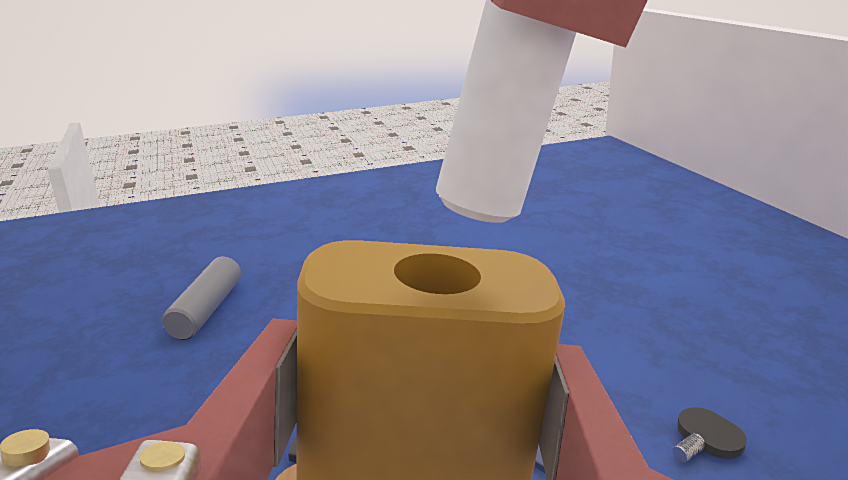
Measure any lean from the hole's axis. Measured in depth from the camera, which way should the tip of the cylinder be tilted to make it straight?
Away from the camera
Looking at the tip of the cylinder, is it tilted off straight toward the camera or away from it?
Toward
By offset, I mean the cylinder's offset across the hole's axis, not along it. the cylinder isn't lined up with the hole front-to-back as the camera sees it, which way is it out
forward, toward the camera
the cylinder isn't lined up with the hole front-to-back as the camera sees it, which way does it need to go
back, away from the camera
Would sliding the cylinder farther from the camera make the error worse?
No
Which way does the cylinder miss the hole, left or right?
right
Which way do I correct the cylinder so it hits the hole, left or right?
left
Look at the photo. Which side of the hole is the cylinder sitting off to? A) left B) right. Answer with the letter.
B
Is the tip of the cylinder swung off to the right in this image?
No.
